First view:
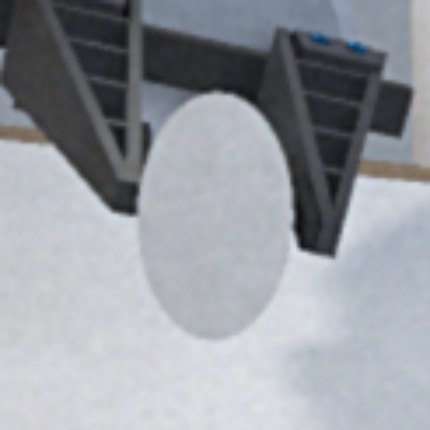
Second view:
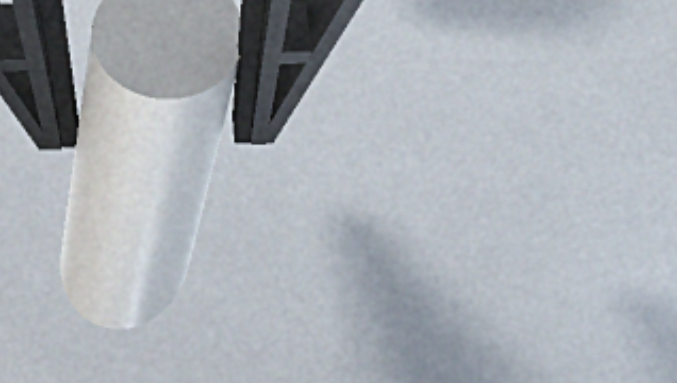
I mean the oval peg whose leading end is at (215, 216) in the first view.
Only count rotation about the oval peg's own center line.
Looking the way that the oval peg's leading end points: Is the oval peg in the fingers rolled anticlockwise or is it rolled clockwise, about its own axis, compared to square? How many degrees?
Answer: clockwise, 11°
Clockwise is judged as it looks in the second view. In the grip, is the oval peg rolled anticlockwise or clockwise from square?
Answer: clockwise
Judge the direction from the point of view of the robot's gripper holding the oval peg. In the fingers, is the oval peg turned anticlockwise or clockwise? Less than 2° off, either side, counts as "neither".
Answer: clockwise
